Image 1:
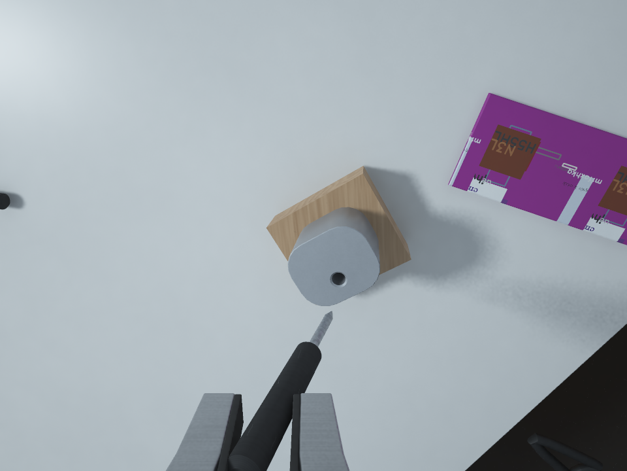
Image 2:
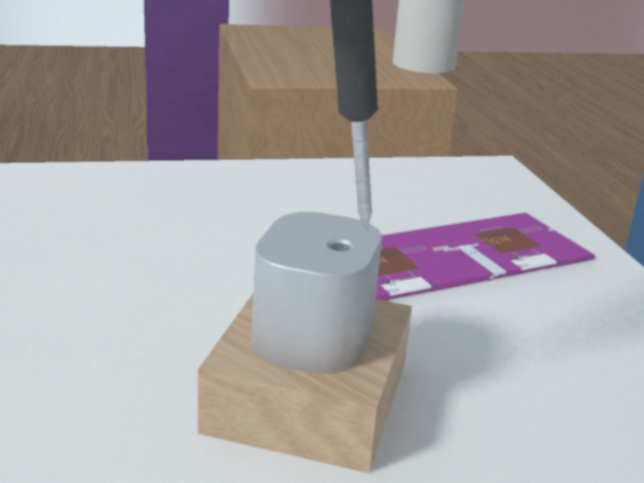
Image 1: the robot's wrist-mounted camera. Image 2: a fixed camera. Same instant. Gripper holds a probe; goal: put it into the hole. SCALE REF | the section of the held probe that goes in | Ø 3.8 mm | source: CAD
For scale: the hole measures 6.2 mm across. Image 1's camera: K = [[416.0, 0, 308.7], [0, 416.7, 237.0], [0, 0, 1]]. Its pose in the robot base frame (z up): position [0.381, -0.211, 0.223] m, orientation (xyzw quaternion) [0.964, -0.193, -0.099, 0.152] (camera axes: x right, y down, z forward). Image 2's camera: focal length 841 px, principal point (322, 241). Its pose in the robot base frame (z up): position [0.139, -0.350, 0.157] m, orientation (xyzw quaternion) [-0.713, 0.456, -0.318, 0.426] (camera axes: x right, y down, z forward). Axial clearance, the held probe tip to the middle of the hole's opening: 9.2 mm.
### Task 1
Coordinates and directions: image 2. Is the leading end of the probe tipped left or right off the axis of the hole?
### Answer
right

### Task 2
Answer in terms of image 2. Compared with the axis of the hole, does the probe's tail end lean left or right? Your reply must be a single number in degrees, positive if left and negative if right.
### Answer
8

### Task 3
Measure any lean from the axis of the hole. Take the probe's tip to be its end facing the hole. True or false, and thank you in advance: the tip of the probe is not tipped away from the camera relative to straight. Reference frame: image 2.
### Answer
False

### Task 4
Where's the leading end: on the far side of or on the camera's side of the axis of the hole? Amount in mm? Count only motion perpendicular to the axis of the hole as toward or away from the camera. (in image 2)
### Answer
camera's side, 8.9 mm

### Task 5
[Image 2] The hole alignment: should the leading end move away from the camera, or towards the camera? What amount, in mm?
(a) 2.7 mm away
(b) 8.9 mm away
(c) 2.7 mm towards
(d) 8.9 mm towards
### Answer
b
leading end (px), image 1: (331, 311)
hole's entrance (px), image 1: (338, 279)
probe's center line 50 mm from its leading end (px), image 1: (294, 379)
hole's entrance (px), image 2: (340, 245)
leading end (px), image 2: (366, 230)
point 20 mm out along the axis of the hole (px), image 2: (345, 178)
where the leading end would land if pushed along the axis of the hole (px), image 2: (363, 261)
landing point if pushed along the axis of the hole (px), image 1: (333, 301)

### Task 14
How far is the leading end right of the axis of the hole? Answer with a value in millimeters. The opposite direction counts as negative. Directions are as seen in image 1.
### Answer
-0.7
